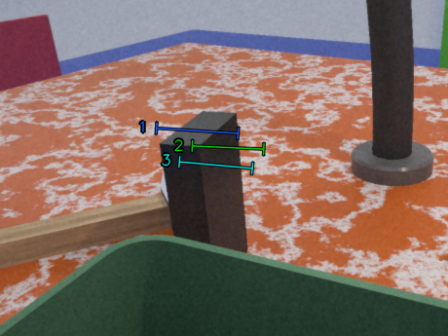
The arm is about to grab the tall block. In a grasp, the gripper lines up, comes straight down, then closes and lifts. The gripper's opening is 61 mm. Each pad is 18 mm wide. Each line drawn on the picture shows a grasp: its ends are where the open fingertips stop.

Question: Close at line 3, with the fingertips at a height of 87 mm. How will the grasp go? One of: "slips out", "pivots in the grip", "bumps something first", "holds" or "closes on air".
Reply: holds
